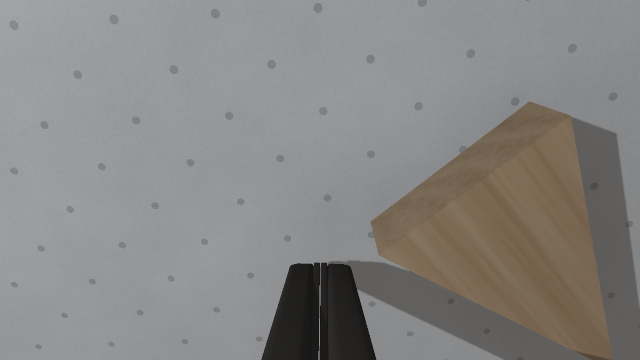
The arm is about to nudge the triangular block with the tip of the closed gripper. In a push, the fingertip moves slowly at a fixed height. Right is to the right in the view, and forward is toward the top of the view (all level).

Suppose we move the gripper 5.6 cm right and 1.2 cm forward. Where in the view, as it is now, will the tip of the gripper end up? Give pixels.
[533, 234]

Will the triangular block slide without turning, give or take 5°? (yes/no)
no
